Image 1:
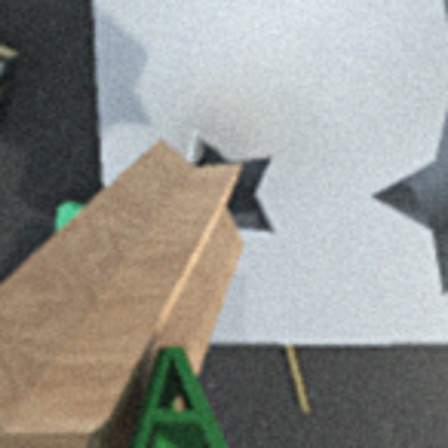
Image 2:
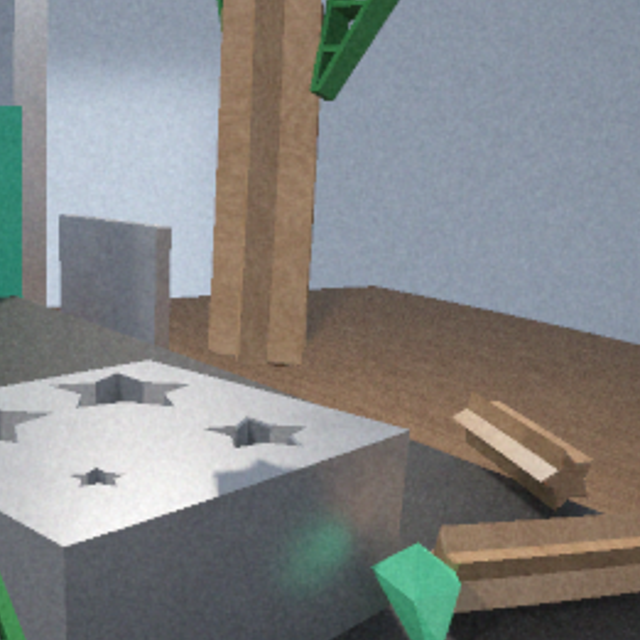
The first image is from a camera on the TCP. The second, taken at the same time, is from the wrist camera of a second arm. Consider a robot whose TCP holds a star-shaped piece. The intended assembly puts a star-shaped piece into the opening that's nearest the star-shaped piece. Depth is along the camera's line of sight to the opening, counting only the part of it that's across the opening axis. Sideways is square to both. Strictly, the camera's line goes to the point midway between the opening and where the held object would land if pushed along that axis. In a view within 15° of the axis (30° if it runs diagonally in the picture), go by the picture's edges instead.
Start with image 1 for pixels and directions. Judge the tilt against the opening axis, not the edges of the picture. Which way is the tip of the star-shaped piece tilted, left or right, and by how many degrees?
Right, 2 degrees
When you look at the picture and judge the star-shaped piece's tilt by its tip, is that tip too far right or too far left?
The tip is too far right.
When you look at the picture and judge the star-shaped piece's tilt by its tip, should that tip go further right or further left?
The tip should go further left.
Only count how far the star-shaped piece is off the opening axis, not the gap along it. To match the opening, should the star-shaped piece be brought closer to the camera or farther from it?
Farther
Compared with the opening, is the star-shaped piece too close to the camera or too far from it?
Too close
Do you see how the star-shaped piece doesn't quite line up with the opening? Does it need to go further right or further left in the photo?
It needs to go further right.
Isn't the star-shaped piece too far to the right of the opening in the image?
No
